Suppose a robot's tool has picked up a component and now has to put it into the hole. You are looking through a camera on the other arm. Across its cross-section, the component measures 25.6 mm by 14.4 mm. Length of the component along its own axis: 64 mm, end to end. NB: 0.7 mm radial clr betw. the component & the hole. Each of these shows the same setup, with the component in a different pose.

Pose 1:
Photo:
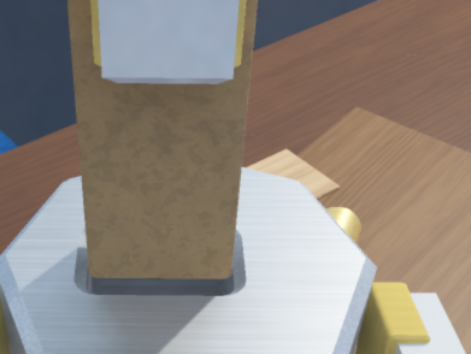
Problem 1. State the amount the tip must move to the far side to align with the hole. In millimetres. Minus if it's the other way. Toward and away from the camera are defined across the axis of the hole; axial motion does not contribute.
0.0
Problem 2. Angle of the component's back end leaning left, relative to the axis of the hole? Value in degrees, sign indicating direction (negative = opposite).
0.0
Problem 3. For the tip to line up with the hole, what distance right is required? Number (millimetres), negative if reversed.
0.0
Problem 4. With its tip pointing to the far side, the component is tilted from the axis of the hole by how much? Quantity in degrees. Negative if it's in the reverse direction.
0.0

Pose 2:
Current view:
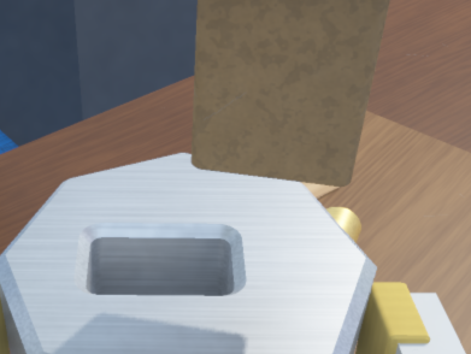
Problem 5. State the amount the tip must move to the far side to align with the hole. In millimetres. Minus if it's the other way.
-1.8
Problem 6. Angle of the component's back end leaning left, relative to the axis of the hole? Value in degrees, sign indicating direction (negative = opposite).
0.0
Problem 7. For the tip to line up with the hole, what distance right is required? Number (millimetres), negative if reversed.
-18.4
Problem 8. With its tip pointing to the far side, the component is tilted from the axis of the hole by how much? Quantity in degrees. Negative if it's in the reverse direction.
-0.1

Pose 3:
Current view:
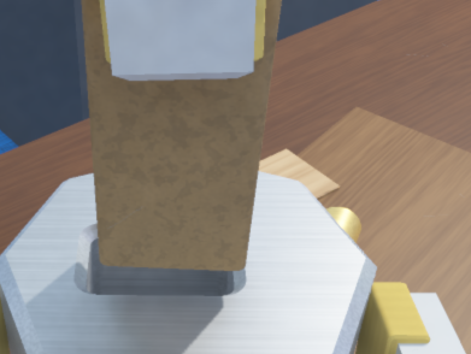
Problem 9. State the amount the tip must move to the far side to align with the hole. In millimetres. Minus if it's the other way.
1.2
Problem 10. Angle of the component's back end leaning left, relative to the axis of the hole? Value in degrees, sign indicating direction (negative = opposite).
-0.3
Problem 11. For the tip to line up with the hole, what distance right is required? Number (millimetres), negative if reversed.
-2.3
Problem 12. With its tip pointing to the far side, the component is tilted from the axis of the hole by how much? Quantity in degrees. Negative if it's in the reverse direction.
4.4

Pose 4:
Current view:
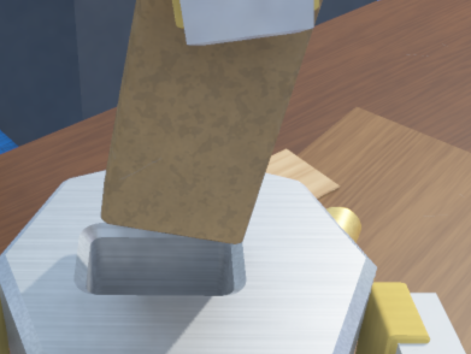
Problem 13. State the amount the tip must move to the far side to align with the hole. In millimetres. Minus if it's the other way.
-3.3
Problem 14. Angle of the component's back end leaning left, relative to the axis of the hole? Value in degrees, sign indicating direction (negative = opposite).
-10.8
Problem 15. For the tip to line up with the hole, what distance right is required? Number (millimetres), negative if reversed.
-2.0
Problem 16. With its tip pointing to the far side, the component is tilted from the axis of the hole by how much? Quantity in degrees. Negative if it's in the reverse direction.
-4.5

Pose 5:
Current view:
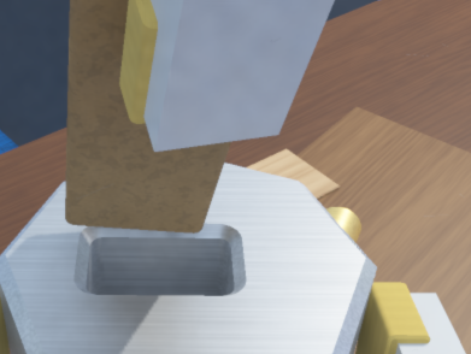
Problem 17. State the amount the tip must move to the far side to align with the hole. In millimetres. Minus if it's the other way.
-9.9
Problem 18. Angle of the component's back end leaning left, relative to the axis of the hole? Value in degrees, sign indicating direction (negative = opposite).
-6.3
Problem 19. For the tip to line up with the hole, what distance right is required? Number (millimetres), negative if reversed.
4.7
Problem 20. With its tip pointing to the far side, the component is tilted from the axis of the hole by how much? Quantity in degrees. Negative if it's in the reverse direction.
19.7

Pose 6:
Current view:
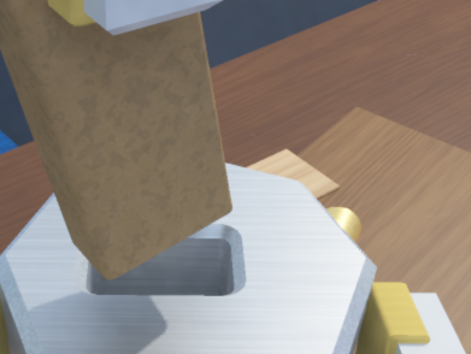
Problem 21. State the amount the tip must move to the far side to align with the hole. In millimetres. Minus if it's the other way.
4.1
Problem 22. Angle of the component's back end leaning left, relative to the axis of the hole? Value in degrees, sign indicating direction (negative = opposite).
11.4
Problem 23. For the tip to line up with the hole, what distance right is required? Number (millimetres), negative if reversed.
1.4
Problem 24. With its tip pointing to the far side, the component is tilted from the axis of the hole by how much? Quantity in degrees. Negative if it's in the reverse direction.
1.6

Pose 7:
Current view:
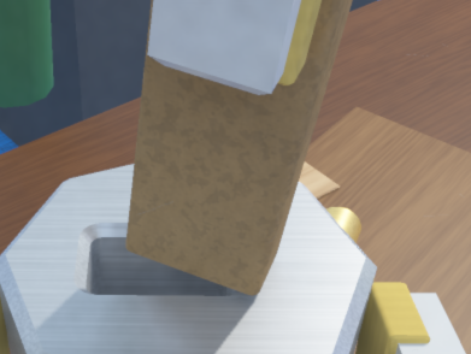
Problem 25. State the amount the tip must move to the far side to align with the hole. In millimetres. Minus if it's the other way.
0.0
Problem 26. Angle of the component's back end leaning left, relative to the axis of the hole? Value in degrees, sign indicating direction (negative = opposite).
-5.9
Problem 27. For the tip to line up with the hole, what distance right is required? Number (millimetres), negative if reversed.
-7.6
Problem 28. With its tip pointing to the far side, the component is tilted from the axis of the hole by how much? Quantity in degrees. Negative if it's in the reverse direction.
1.6

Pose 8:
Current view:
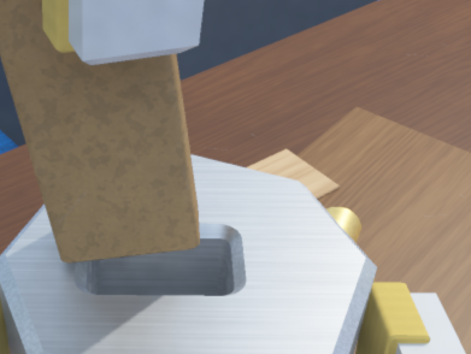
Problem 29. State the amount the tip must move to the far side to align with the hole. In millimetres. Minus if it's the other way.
-4.0
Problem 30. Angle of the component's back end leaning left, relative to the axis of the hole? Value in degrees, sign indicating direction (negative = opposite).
8.8
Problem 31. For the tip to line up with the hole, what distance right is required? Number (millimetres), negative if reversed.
5.3
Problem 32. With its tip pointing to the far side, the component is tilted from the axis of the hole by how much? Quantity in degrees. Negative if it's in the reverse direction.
-3.7
